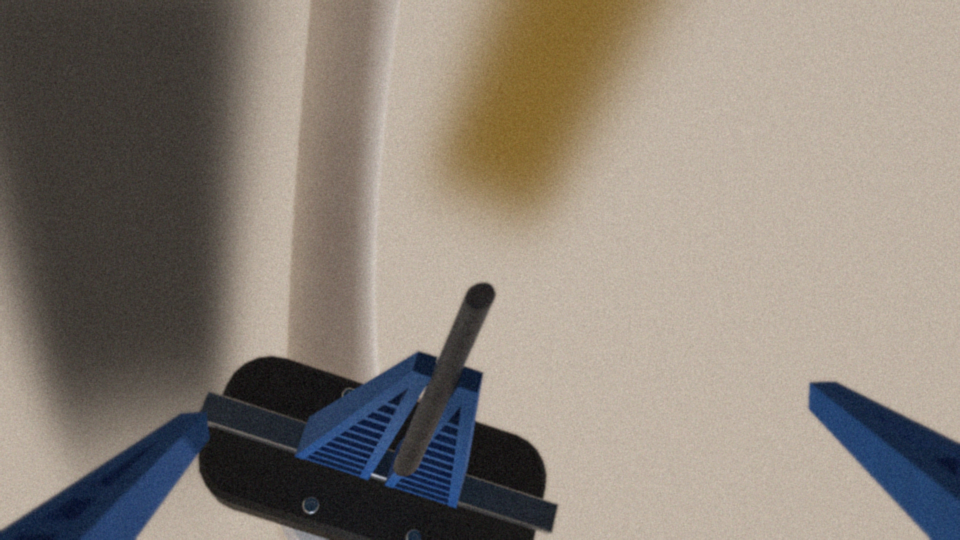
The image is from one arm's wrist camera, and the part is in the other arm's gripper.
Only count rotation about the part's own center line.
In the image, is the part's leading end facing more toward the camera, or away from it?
Toward

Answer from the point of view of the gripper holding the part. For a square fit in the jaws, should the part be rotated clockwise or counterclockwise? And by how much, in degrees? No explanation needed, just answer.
18° clockwise

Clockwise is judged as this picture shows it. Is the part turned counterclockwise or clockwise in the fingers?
Clockwise
